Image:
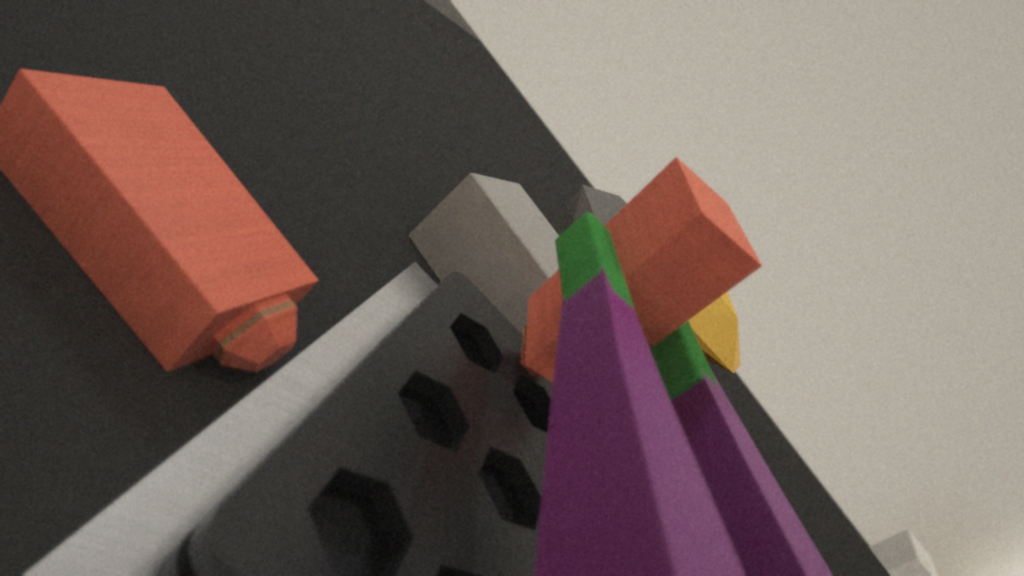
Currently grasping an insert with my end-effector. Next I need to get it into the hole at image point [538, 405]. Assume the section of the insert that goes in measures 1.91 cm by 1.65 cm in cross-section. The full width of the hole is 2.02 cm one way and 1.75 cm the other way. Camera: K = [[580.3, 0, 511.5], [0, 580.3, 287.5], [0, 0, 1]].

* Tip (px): [532, 363]
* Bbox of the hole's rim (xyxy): [513, 375, 561, 436]
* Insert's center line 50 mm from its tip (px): [661, 254]
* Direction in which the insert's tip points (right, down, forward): [-0.63, 0.61, 0.47]
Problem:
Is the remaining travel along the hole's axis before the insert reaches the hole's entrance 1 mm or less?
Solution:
Yes
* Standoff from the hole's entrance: 1 mm
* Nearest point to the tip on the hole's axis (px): [540, 403]
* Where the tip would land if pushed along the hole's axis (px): [530, 365]
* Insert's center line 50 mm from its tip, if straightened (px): [669, 256]
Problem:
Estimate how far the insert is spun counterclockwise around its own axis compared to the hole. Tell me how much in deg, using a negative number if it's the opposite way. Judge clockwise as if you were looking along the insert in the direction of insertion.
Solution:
17.0
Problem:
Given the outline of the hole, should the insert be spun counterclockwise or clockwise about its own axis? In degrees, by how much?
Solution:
Clockwise, 17.0°
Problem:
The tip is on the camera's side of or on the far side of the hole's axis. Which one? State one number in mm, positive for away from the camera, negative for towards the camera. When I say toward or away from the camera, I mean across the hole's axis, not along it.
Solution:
11
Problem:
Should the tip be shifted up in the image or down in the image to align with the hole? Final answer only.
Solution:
Down
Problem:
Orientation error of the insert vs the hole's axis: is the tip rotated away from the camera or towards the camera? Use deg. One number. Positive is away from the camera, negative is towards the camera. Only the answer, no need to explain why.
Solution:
6.5
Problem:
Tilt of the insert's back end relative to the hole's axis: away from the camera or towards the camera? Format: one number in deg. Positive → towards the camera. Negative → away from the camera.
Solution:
6.5
